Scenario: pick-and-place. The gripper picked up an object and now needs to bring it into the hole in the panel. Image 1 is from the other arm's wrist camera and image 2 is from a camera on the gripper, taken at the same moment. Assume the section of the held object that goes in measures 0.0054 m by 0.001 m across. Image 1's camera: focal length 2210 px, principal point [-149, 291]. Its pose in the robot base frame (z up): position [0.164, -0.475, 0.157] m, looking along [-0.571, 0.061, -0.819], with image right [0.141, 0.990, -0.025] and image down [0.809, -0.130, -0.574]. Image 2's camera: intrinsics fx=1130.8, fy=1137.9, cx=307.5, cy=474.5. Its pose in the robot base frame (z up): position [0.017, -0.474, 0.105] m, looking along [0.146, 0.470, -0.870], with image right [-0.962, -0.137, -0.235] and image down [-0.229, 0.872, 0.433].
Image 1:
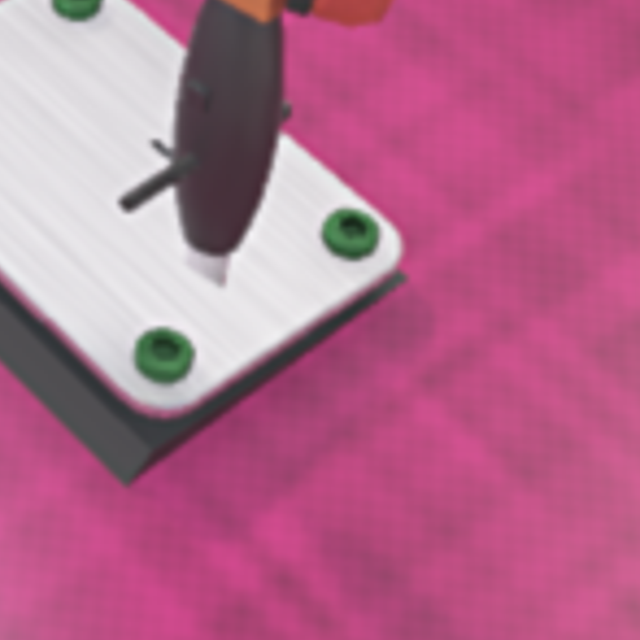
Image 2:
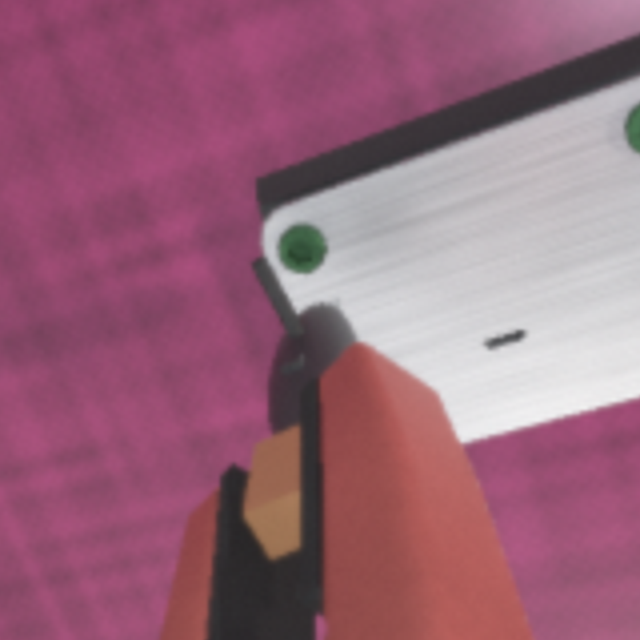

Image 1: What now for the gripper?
Tilt the object's back end 6° right and 7° closer to the camera, pivoting on its leading end. Roll it 4° clockwise, as seen from its back end. Shift the object 7 mm left and 22 mm farther from the camera. Then guide it straight in.
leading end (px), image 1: [206, 275]
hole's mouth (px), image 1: [169, 155]
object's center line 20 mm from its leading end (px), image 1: [227, 120]
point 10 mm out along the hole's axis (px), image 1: [185, 92]
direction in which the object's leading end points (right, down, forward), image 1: [0.01, 0.73, 0.69]
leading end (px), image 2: [322, 309]
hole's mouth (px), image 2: [504, 340]
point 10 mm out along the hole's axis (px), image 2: [500, 374]
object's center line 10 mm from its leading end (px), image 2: [319, 341]
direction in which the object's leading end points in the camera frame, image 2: [0.04, -0.50, 0.86]
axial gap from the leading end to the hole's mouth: 8 mm
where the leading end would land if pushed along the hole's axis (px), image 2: [333, 285]
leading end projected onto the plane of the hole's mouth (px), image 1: [193, 321]
